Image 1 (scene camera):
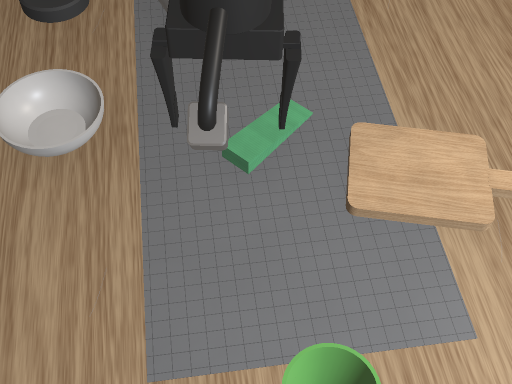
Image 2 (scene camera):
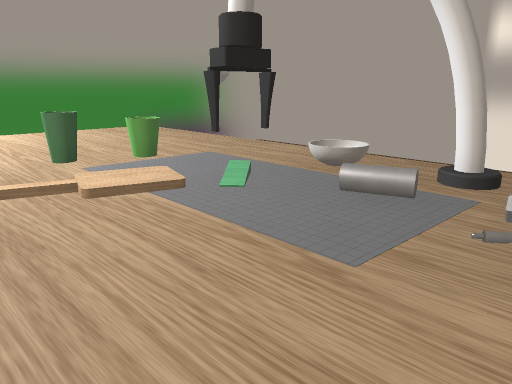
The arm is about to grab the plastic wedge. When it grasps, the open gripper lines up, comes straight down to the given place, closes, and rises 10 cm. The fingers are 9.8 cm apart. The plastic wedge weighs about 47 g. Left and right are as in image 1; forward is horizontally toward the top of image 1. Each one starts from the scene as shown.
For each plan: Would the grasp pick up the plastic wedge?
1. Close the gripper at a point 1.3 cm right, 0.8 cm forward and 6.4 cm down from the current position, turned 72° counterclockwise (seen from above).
No.
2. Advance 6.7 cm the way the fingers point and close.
No.
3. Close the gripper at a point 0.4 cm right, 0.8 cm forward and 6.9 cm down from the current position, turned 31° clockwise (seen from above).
Yes.
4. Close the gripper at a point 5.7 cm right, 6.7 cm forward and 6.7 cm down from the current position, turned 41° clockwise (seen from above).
Yes.
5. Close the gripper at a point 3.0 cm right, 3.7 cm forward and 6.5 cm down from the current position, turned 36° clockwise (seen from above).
Yes.
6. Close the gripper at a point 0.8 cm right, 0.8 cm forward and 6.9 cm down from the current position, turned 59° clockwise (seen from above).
Yes.
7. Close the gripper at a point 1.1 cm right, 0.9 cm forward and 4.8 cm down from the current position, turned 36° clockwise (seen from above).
No.
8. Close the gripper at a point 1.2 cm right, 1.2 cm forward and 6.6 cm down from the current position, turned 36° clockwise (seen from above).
Yes.
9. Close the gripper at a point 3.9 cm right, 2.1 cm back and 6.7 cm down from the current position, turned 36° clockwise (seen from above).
No.
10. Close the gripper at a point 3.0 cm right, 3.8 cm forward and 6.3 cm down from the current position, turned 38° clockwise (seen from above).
Yes.
